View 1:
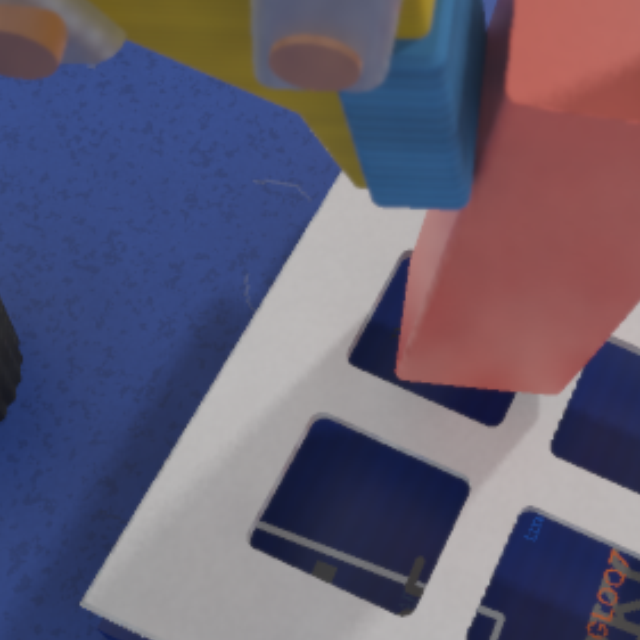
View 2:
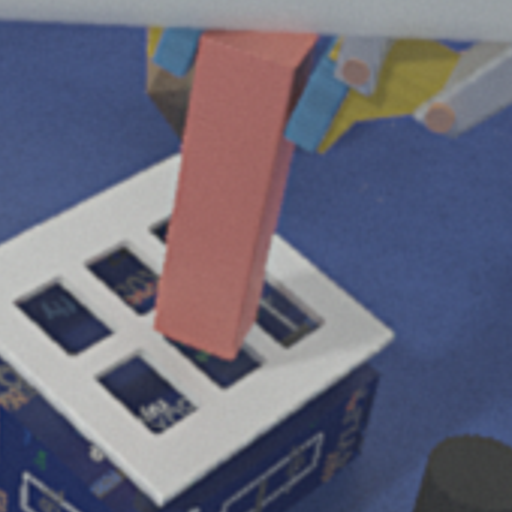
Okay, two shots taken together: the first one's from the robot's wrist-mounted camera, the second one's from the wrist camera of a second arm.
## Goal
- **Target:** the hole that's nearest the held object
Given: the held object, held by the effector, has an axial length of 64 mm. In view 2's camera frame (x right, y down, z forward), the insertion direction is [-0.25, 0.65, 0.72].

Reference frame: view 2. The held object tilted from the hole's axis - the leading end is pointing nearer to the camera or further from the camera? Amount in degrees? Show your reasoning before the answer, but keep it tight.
Leading end at (203, 326)
50 mm back along its center line: (246, 106)
If it were straight, that would be at (280, 128)
The difference has a component of 11.6 px further from the camera
At about 3.56 px/mm, that's 11.6 / 3.56 = 3.3 mm
Its tail end leans asin(3.3 / 50) = 4° that way, so its leading end points nearer to the camera
=> 4 degrees nearer

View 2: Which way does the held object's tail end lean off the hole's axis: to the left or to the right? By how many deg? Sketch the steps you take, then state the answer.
Leading end at (203, 326)
50 mm back along its center line: (246, 106)
If it were straight, that would be at (280, 128)
The difference has a component of 39.7 px to the left
At about 5.89 px/mm, that's 39.7 / 5.89 = 6.7 mm
Its tail end leans asin(6.7 / 50) = 8° that way, so its leading end points to the right
=> 8 degrees left

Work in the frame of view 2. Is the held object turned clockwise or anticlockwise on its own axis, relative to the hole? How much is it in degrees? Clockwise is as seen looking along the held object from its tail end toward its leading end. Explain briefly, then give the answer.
Across its leading end, its midline runs from (163, 311) to (243, 341)
Matched to the hole, that would run from (171, 303) to (236, 348)
So it's rolled about 20° anticlockwise
=> 20 degrees anticlockwise
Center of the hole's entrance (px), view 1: (450, 335)
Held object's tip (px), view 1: (486, 323)
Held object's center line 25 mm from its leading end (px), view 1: (532, 241)
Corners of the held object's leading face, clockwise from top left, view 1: (411, 251), (571, 271), (562, 396), (394, 379)
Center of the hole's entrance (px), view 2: (214, 348)
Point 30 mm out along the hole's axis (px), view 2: (258, 239)
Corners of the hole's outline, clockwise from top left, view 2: (159, 335), (205, 306), (269, 361), (223, 392)
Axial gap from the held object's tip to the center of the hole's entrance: 4.2 mm
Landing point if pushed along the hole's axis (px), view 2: (197, 340)
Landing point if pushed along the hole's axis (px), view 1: (485, 337)
